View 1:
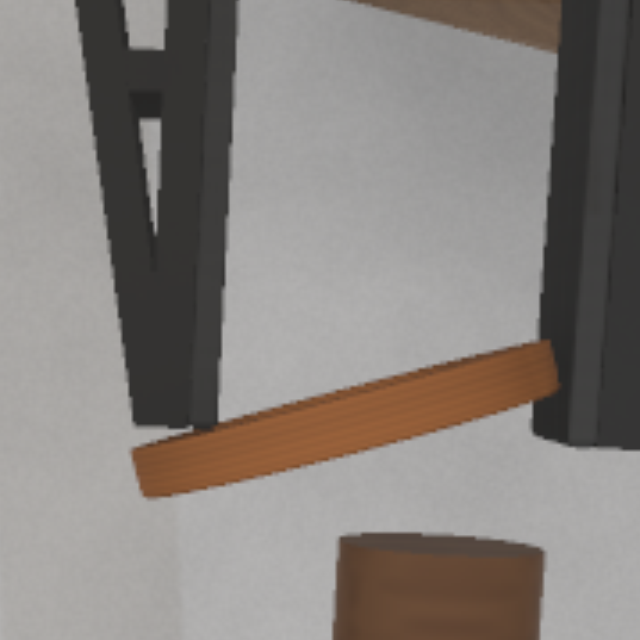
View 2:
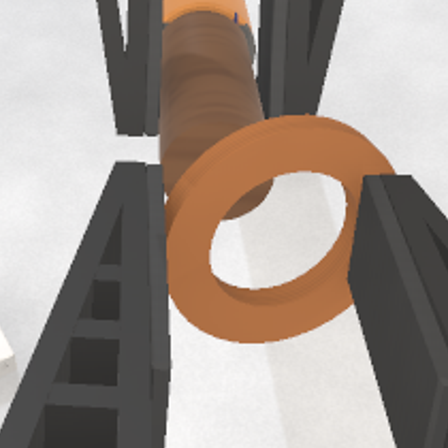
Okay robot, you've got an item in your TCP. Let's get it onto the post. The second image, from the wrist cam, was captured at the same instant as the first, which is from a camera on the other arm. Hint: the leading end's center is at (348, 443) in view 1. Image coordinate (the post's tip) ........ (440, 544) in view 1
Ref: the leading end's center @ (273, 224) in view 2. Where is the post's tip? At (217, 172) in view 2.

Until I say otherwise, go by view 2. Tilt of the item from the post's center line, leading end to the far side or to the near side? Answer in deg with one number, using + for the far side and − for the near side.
-5

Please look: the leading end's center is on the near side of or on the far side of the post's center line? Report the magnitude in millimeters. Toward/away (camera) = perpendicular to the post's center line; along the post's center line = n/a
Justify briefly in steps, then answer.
View 2: leading end at (273, 224), post at (217, 172)
View 1: leading end at (348, 443), post at (440, 544)
Let g be the gap along the axis, d the offset away from view 2's camera, and s the offset to the right in view 2
s ≈ 6.6 mm
In view 2 it looks 8.0 mm out along the axis: 0.51 g + 0.86 d - 0.03 s = 8.0
In view 1 it looks 7.8 mm out along the axis: 0.99 g + 0.1 d - 0.04 s = 7.8
Solving: g = 7.6 mm, d = 5.0 mm
So: far side, 5.0 mm

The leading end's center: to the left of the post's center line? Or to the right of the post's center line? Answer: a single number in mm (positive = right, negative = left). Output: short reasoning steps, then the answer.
Leading end at (273, 224), post at (217, 172)
Gap along the axis ≈ 7.6 mm
Pushed straight on, it lands at (267, 196)
Its miss has a component of 46.1 px right
Scale that way ≈ 6.96 px/mm
Offset = 46.1 / 6.96 = 6.6 mm
So: 6.6
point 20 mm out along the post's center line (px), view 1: (457, 293)
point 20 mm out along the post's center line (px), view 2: (227, 251)
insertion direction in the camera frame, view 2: [0.06, -0.43, 0.90]
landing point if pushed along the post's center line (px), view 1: (343, 535)

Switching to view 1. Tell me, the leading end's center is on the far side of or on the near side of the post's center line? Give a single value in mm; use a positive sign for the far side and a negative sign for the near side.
2.7

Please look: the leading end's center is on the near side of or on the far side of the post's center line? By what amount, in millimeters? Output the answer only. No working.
far side, 2.7 mm
